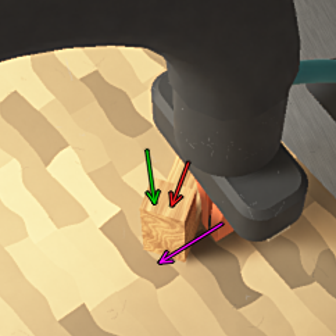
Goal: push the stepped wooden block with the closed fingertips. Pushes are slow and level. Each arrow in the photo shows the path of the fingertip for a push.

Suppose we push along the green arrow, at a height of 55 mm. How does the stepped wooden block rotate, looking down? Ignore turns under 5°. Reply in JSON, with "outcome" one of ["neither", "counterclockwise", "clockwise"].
{"outcome": "counterclockwise"}
